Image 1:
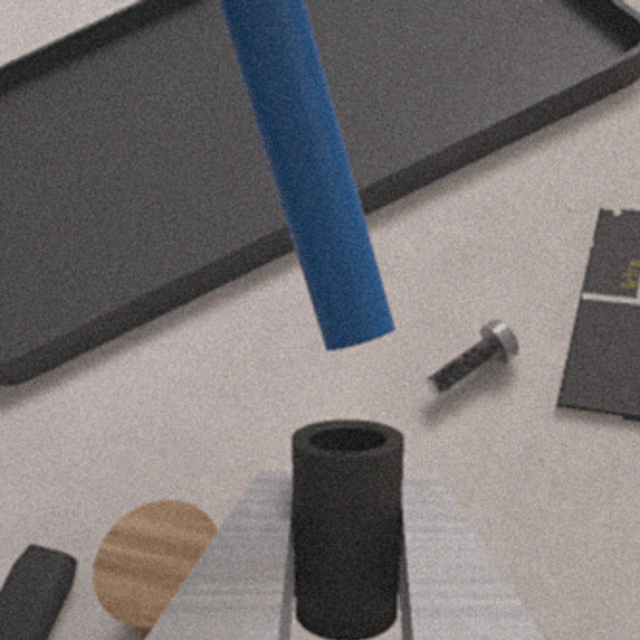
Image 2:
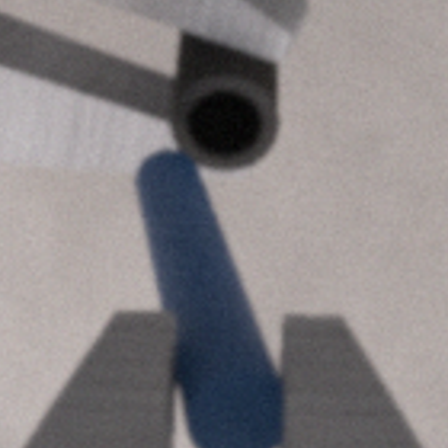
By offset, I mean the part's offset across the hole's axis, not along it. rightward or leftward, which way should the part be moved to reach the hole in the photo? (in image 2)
rightward
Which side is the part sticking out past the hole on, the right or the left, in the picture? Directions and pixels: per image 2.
left
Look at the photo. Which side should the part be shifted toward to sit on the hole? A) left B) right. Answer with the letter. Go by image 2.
B
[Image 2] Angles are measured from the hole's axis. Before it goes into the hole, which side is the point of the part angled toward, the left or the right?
It's angled toward the left.
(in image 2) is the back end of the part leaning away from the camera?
no
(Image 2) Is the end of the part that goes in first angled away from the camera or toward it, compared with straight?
away
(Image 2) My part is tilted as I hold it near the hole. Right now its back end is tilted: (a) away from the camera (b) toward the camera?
b
